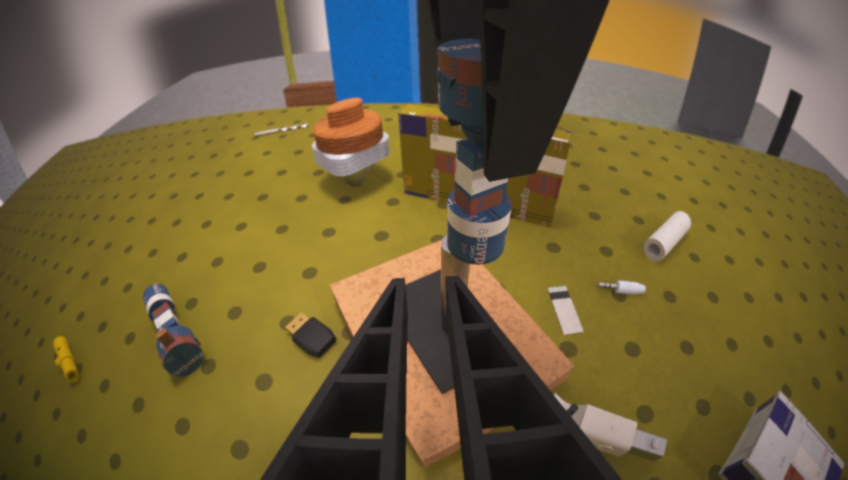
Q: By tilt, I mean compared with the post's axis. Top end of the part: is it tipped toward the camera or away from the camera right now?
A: toward
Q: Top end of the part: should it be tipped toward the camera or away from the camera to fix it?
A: away
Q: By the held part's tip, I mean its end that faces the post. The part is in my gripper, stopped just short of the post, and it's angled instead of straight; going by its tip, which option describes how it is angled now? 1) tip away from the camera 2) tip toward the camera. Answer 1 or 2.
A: 1
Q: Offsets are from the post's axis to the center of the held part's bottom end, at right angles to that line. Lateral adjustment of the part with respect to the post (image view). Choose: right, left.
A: Left
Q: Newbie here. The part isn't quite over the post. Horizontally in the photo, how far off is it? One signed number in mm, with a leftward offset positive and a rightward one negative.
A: -7 mm
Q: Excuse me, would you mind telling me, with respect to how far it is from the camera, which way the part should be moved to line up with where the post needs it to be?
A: Farther from the camera
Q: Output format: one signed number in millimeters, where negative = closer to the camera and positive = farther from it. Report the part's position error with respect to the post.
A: -7
